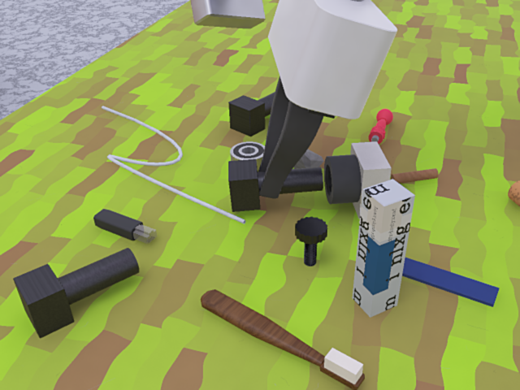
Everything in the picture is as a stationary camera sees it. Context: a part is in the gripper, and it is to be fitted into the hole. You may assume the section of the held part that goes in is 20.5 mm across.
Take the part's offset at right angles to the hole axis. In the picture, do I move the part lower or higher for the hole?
Move it lower in the picture.
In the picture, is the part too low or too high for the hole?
It's too high in the picture.
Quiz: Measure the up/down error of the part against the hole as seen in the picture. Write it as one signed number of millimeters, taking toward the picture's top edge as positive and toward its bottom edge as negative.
+1.7 mm
